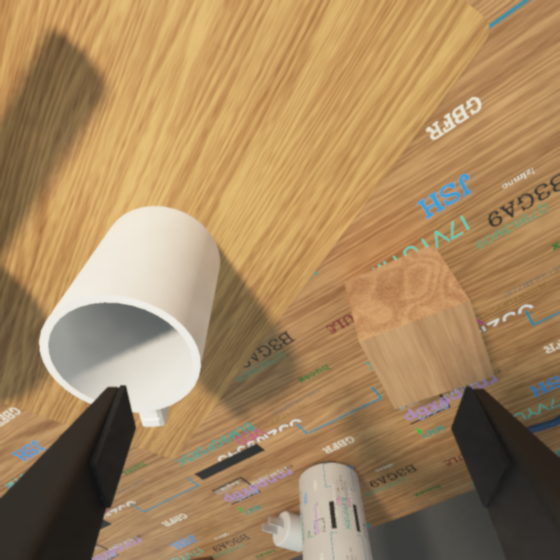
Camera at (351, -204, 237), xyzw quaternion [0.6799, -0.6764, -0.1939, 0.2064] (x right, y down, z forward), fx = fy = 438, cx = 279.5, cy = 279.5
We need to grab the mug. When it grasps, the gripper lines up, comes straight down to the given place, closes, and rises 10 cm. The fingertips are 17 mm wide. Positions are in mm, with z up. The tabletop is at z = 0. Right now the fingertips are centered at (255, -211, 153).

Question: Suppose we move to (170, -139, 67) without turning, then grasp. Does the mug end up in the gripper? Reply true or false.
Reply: true

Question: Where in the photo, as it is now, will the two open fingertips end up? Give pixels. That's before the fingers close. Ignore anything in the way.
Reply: (67, 389) and (234, 390)

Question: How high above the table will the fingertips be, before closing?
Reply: 67 mm
